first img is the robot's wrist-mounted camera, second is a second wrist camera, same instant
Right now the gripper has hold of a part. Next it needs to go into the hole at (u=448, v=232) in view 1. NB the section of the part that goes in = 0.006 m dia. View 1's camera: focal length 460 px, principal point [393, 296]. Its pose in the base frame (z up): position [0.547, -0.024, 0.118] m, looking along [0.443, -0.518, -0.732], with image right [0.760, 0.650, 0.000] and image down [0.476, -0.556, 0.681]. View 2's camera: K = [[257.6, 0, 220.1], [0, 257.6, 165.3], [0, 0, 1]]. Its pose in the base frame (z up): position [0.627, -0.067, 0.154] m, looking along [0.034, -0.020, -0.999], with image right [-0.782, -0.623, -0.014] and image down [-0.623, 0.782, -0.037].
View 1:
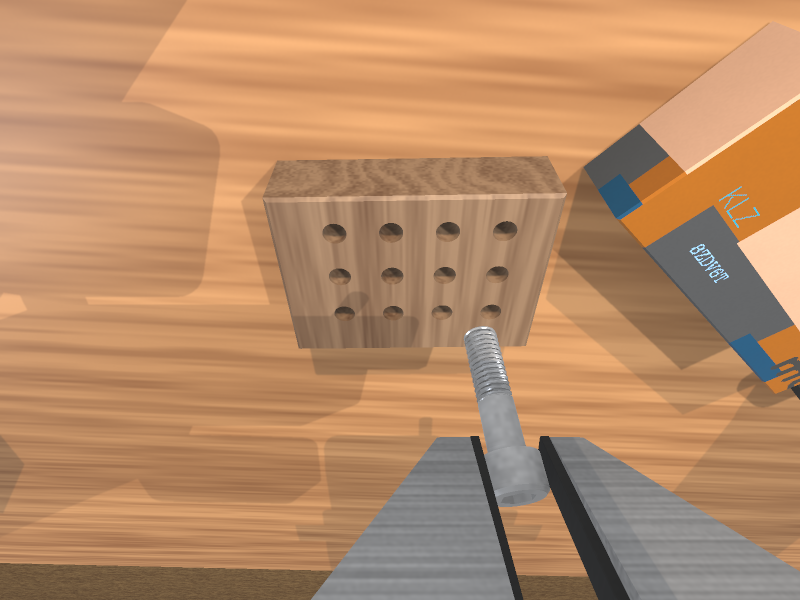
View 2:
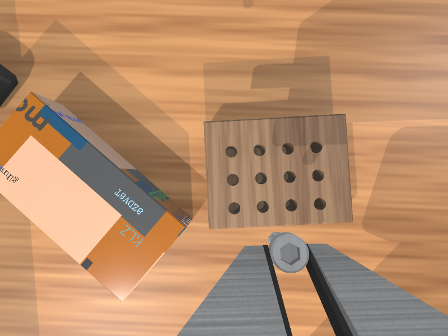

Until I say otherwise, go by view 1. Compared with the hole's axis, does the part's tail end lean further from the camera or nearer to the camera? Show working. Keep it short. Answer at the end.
Tip at [479, 334]
20 mm back along its center line: [505, 442]
If it were straight, that would be at [497, 434]
The difference has a component of 9.9 px further from the camera
At about 3.38 px/mm, that's 9.9 / 3.38 = 2.9 mm
Its tail end leans asin(2.9 / 20) = 8° that way, so its tip points nearer to the camera
Answer: Further

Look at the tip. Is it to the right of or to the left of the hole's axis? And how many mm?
3.0 mm right

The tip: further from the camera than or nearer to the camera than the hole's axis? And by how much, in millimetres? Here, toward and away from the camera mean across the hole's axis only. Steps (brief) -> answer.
Tip at [479, 334], hole at [448, 232]
Gap along the axis ≈ 41.5 mm
Pushed straight in, it lands at [456, 210]
Its miss has a component of 20.0 px nearer to the camera
Scale that way ≈ 3.31 px/mm
Offset = 20.0 / 3.31 = 6.0 mm
Answer: 6.0 mm nearer
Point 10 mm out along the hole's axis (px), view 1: [451, 256]
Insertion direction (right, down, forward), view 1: [0.00, -0.68, 0.73]
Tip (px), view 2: [276, 240]
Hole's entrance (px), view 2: [262, 206]
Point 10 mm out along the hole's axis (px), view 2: [265, 209]
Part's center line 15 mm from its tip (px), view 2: [282, 246]
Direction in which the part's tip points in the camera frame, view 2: [0.10, 0.17, 0.98]
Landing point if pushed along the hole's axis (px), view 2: [260, 219]
